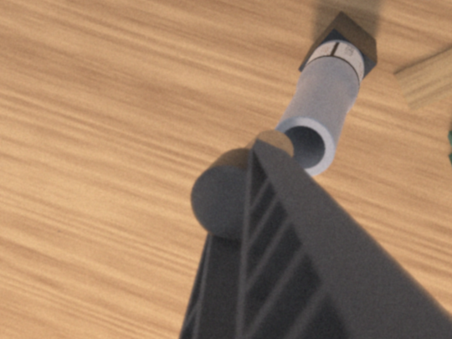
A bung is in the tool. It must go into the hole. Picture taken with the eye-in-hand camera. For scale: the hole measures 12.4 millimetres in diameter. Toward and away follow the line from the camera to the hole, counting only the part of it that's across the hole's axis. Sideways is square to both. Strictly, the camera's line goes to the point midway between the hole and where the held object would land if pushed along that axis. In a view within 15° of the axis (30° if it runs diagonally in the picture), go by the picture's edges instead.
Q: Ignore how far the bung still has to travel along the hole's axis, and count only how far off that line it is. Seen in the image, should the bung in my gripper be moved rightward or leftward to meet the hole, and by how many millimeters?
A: Rightward, 6.7 mm
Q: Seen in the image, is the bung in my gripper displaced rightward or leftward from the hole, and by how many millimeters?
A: Leftward, 6.7 mm
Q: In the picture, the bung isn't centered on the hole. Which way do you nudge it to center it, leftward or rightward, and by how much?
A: Rightward, 6.7 mm
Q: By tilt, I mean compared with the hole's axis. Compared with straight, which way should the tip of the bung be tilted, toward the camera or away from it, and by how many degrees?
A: Toward the camera, 4°
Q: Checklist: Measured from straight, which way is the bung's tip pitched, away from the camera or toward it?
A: The tip is pitched 4° away from the camera.
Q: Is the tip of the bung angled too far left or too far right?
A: Too far right
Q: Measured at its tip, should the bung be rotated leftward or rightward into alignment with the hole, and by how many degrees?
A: Leftward, 4°
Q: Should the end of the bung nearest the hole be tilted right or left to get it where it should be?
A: left
